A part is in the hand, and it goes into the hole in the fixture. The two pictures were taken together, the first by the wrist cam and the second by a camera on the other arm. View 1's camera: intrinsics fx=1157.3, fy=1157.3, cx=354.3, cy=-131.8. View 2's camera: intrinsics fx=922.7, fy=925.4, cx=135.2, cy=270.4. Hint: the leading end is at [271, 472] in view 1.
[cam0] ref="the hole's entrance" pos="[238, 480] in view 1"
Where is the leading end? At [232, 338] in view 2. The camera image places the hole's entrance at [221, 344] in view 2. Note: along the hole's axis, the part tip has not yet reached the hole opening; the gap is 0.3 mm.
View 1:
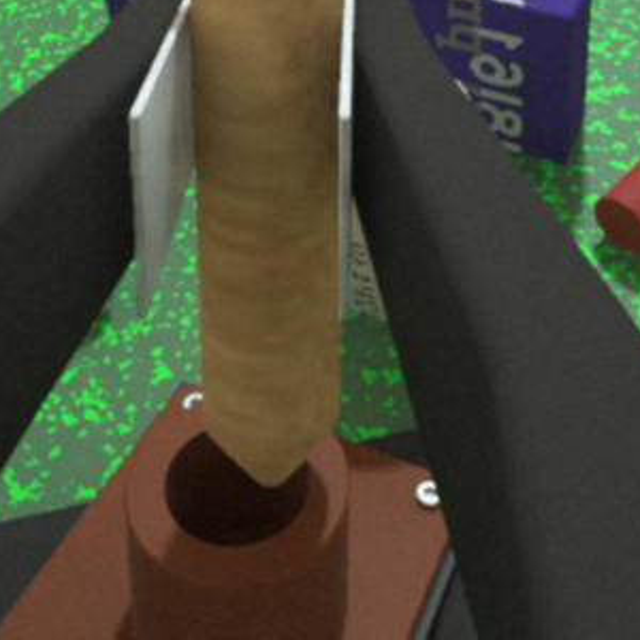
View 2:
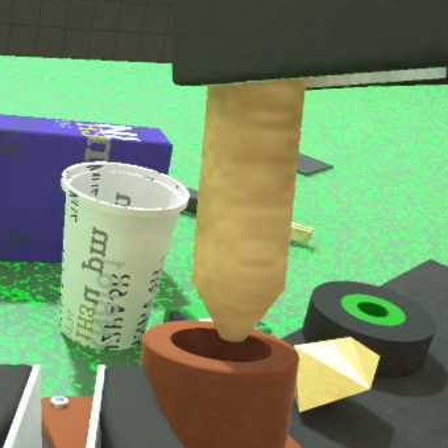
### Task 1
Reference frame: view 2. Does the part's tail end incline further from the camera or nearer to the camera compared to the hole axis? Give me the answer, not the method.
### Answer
Further
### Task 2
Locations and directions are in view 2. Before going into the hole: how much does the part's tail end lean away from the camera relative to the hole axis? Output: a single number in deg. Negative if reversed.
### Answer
2.2
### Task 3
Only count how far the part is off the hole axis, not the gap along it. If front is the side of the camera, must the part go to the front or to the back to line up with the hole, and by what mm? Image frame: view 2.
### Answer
To the front, 4.4 mm.
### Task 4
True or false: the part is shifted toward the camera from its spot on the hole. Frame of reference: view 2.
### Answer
False
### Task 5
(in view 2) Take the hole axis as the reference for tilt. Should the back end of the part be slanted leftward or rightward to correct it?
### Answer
It should be slanted rightward.
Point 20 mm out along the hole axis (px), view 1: [235, 375]
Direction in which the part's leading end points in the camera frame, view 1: [-0.02, 0.95, 0.31]
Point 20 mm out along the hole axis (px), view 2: [233, 251]
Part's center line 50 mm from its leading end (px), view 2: [254, 101]
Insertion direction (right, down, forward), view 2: [-0.11, 0.97, 0.24]
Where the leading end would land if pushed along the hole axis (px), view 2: [232, 339]
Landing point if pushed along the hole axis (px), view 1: [271, 473]
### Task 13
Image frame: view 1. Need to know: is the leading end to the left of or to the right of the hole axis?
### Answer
Right
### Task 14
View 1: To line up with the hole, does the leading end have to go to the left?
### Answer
Yes
